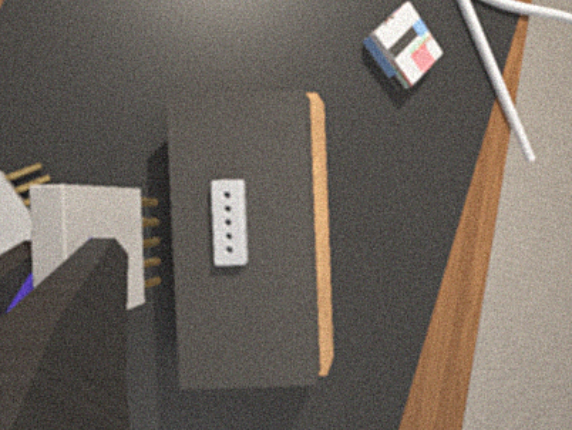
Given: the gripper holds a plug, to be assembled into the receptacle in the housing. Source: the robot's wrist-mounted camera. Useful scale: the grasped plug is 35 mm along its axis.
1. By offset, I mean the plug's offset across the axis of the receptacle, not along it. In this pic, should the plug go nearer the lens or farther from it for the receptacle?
Nearer

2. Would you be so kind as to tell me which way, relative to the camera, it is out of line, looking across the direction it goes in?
Away from the camera

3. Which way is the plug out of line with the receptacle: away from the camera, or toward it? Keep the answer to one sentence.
It is out of line away from the camera.

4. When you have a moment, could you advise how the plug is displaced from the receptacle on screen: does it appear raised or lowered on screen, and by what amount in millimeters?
Lowered, 1.8 mm

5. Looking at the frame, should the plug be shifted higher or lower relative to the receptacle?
Higher
